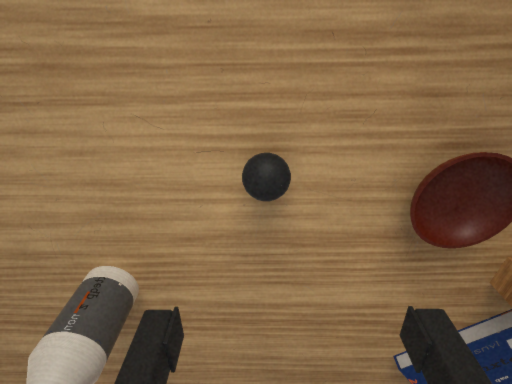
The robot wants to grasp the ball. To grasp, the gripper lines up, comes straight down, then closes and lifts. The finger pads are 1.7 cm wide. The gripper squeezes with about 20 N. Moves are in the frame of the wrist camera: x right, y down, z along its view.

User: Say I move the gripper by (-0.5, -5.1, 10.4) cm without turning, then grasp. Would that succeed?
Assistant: No.

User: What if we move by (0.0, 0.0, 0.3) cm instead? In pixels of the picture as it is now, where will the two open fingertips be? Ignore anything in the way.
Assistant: (183, 317) and (399, 317)

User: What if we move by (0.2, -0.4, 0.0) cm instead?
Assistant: (186, 310) and (407, 310)
